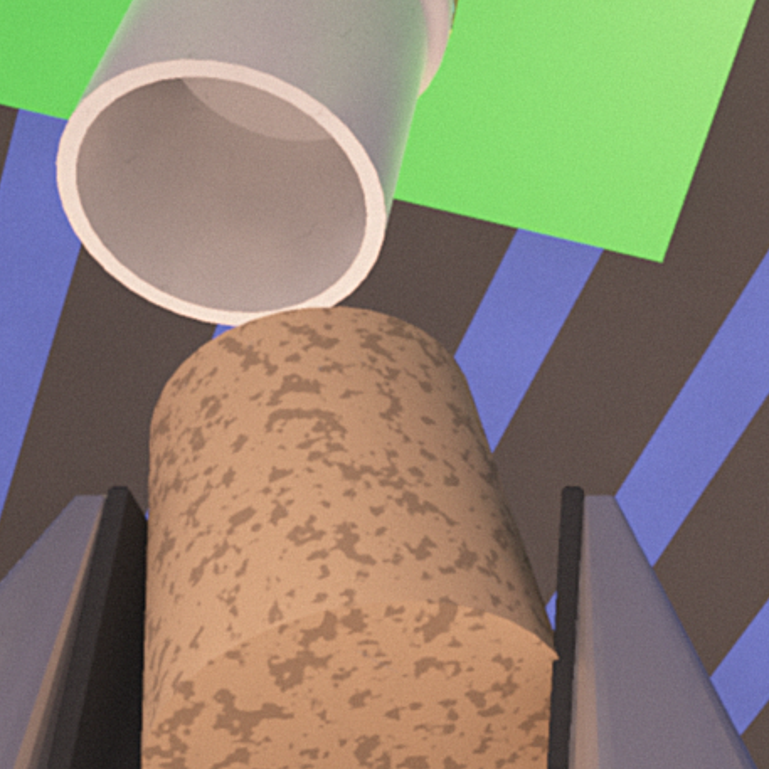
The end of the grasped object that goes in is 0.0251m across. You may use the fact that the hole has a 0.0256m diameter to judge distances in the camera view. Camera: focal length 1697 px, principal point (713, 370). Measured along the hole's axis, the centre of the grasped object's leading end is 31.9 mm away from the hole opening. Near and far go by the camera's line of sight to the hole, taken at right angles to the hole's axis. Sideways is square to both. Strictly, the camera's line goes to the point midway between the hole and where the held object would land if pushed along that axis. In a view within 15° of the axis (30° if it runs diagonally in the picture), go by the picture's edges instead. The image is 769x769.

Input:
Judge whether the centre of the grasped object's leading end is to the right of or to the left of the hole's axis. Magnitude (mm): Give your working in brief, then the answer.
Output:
Leading end at (316, 431), hole at (222, 201)
Gap along the axis ≈ 31.9 mm
Pushed straight in, it lands at (379, 188)
Its miss has a component of 145.3 px to the right
Scale that way ≈ 11.6 px/mm
Offset = 145.3 / 11.6 = 12.5 mm
So: Right, 12.5 mm
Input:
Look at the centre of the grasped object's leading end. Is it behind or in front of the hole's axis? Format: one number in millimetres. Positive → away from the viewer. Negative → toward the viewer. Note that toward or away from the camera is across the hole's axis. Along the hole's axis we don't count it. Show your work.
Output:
Leading end at (316, 431), hole at (222, 201)
Gap along the axis ≈ 31.9 mm
Pushed straight in, it lands at (379, 188)
Its miss has a component of 60.1 px toward the viewer
Scale that way ≈ 8.97 px/mm
Offset = 60.1 / 8.97 = 6.7 mm
So: -6.7
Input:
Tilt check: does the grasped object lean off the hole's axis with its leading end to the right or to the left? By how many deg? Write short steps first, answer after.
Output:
Leading end at (316, 431)
20 mm back along its center line: (348, 632)
If it were straight, that would be at (263, 638)
The difference has a component of 78.7 px to the right
At about 15.39 px/mm, that's 78.7 / 15.39 = 5.1 mm
Its back end leans asin(5.1 / 20) = 15° that way, so its leading end points to the left
So: Left, 15°
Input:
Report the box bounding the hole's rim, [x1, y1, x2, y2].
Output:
[76, 77, 366, 312]
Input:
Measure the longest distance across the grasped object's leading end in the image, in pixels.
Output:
325 px
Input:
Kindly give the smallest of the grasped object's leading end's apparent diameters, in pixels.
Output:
233 px
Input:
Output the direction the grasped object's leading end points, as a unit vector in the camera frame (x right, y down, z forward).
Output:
[-0.27, -0.64, 0.72]
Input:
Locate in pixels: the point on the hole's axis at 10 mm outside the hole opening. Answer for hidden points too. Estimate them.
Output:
(197, 268)
